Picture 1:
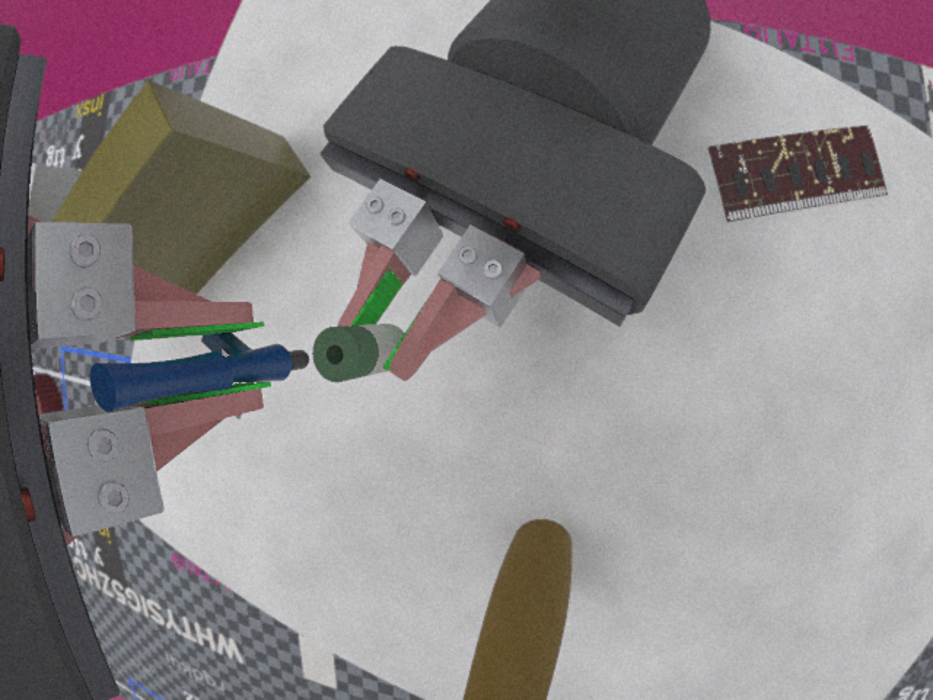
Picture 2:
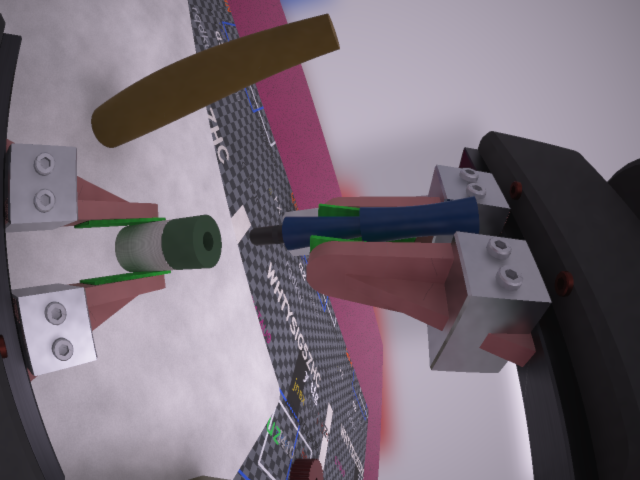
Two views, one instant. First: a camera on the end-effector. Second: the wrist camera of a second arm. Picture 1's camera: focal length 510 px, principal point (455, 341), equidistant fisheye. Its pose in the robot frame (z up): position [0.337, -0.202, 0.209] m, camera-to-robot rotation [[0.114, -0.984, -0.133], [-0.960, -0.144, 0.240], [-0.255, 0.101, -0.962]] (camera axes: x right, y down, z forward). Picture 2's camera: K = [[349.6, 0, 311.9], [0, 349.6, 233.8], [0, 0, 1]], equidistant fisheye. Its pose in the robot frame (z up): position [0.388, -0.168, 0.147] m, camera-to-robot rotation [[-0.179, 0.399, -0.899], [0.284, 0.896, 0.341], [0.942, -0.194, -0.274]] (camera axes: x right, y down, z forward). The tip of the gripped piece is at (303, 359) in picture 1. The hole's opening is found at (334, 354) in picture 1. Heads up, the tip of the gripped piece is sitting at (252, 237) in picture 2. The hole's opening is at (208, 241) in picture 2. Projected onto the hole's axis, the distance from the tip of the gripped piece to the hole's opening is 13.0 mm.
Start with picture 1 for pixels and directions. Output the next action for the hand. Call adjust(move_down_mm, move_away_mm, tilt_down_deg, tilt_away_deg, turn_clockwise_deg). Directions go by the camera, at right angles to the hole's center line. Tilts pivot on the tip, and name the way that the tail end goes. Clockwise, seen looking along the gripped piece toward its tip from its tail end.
adjust(0.0, 0.0, 0, 0, 0)

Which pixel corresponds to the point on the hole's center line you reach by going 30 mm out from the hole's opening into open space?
(253, 366)

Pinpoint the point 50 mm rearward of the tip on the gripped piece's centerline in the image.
(115, 385)

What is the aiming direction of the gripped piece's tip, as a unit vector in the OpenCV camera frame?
[0.35, -0.06, 0.94]

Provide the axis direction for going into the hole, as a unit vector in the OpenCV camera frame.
[0.35, -0.06, 0.94]

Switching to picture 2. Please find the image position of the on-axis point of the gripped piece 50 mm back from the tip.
(465, 216)

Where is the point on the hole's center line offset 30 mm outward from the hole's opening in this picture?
(319, 230)

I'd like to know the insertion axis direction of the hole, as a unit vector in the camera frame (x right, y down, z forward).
[-0.96, 0.09, 0.27]

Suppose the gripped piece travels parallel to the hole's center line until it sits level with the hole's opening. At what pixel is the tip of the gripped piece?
(208, 241)

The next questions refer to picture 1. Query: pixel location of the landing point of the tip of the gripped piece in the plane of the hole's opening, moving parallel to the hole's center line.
(334, 354)
